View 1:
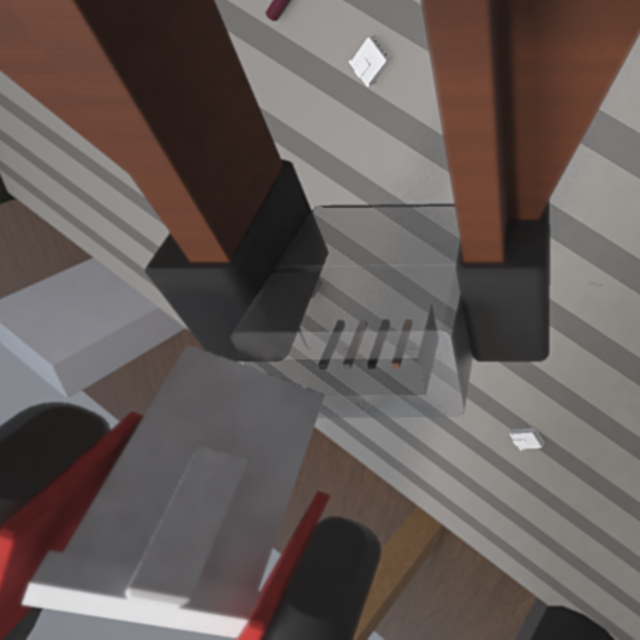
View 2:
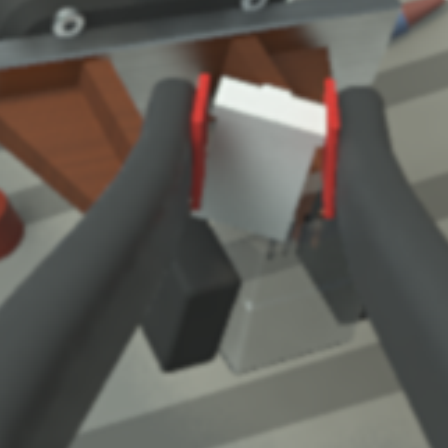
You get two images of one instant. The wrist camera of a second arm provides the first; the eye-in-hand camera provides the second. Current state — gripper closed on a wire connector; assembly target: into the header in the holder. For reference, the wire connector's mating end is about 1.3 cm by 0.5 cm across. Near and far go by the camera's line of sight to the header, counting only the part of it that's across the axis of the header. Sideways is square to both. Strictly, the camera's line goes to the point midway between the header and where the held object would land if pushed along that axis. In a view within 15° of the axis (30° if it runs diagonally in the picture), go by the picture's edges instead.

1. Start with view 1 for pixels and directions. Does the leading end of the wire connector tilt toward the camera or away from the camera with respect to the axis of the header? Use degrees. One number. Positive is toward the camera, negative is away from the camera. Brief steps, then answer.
If it were straight, the wire connector would be seen about 54° from end-on
It's seen about 59° from end-on
Its back end leans 59 - 54 = 5° away from the camera, so its leading end points toward the camera
Answer: 5
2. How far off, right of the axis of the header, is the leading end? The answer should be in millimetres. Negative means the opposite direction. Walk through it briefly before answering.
Leading end at (252, 381), header at (354, 377)
Gap along the axis ≈ 0.7 mm
Pushed straight in, it lands at (255, 375)
Its miss has a component of 91.7 px left
Scale that way ≈ 10.62 px/mm
Offset = 91.7 / 10.62 = 8.6 mm
Answer: -8.6
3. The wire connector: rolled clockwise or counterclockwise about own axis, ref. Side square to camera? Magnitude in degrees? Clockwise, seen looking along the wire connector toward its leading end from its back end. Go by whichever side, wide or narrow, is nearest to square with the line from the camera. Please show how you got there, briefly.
Across its leading end, its midline runs from (181, 356) to (316, 403)
Square to the camera, that would run from (180, 359) to (318, 401)
So it's rolled about 5° clockwise
Answer: 5° clockwise
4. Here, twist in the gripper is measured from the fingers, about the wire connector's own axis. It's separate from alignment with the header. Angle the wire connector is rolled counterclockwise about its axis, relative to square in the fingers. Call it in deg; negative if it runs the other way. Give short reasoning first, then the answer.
Across its leading end, its midline runs from (181, 356) to (316, 403)
Square in the fingers, that would run from (179, 361) to (319, 399)
So it's rolled about 8° clockwise
Answer: -8
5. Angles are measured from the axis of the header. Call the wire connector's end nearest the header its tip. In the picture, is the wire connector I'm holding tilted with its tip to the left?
Yes
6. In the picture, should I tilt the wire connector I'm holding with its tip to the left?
No
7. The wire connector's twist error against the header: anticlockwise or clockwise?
The twist error is clockwise.
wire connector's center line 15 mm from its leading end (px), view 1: (180, 537)
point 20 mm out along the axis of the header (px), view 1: (277, 588)
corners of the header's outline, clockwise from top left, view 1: (279, 359), (417, 358), (426, 394), (296, 396)
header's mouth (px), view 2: (302, 209)
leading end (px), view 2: (240, 217)
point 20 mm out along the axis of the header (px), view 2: (329, 93)
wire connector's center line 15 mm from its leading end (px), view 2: (264, 136)
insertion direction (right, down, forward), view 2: [-0.14, 0.86, 0.49]
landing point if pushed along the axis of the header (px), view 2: (239, 221)
